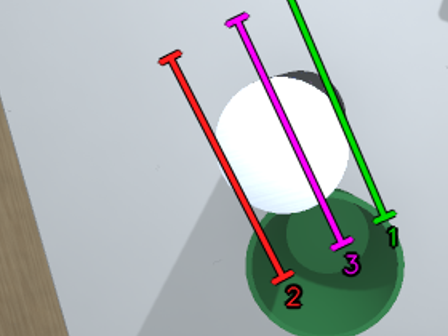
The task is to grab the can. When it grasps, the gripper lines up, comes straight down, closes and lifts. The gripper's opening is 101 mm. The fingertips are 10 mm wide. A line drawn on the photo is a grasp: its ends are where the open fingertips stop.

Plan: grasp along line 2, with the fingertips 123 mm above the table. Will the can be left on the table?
Yes.
